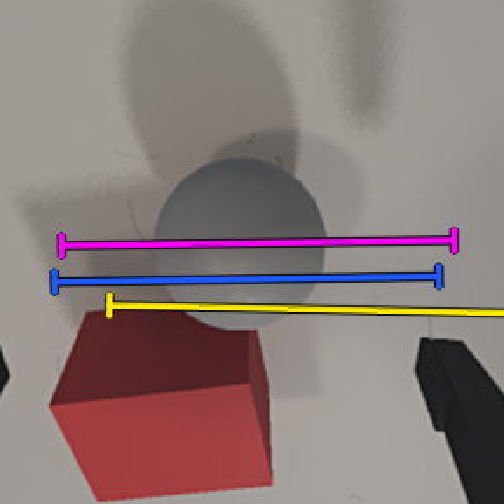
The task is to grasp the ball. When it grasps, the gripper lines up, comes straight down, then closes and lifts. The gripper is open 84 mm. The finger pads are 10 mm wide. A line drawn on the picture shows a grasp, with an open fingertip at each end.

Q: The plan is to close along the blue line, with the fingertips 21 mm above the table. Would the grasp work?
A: Yes.
